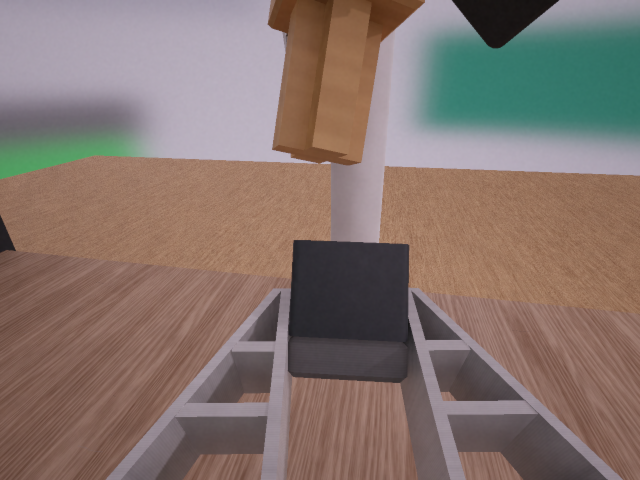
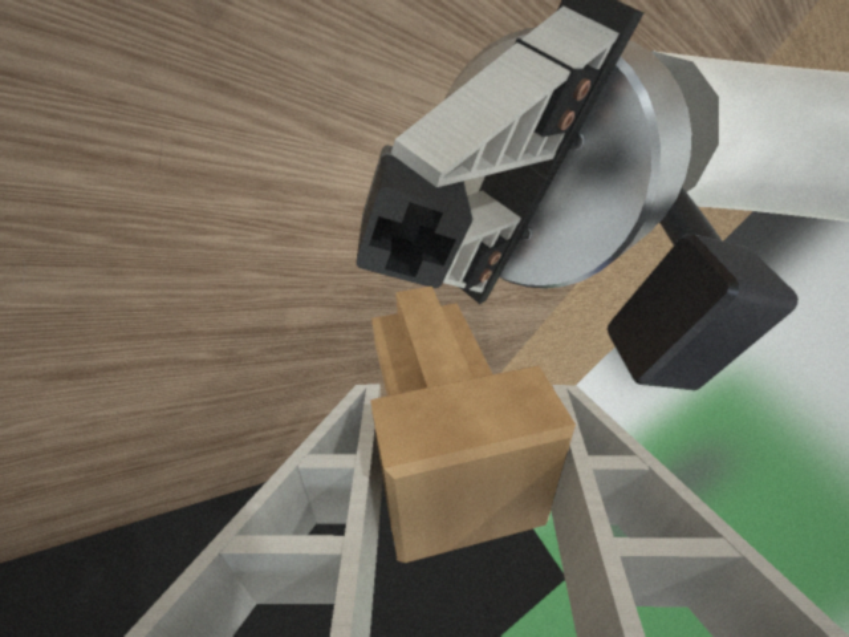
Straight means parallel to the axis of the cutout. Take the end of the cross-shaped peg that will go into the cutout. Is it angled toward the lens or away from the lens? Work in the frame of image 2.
Away from the lens
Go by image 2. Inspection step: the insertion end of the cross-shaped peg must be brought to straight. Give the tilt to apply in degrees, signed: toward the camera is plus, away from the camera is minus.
2.8°
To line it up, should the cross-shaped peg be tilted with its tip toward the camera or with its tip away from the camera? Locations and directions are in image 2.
Tilt it 2.8° with its tip toward the camera.
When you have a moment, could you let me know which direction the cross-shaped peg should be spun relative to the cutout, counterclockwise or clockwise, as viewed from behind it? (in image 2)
Clockwise
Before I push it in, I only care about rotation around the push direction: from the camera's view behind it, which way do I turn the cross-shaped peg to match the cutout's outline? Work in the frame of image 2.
Clockwise
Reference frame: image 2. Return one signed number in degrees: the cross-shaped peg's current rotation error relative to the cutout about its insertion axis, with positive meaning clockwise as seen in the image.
-21.4
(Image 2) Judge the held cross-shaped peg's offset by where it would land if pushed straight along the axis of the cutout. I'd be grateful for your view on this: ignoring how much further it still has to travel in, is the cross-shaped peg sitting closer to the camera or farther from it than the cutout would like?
farther
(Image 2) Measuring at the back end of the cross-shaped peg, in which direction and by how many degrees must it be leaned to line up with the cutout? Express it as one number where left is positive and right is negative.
+11.5°
